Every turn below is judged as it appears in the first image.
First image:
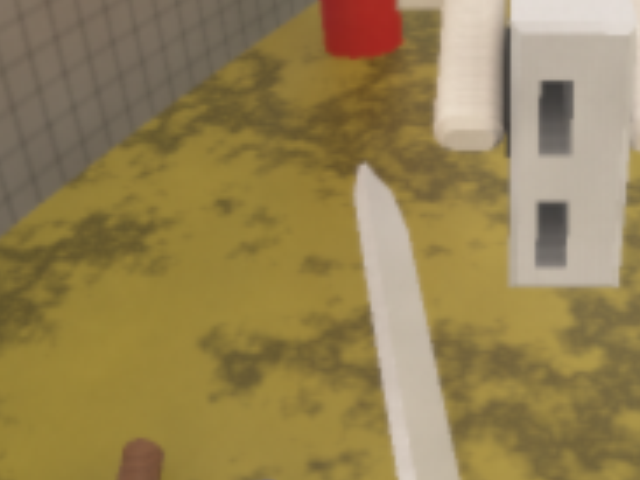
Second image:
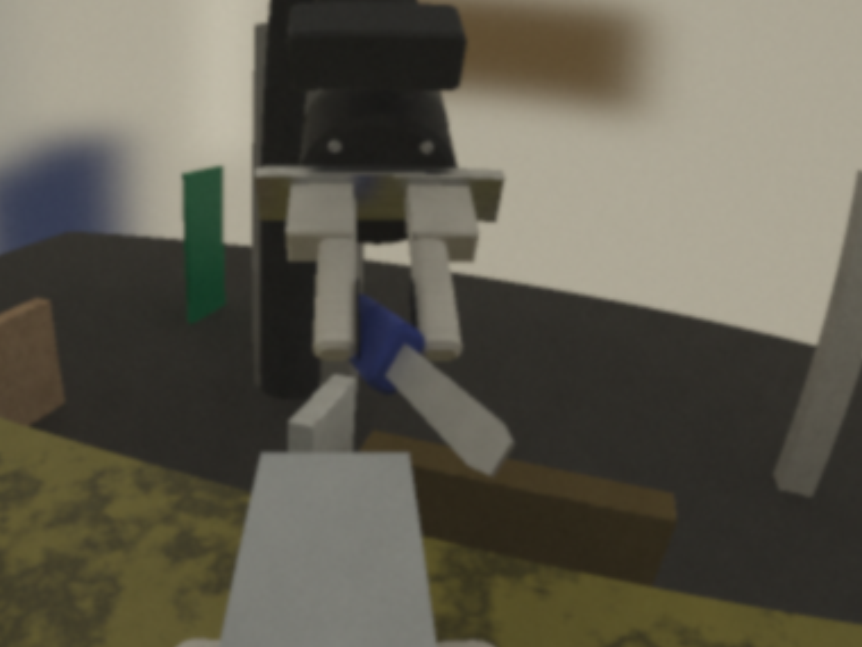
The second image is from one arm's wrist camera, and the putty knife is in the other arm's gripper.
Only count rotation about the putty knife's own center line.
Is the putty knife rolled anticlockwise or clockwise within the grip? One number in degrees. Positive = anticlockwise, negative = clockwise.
31
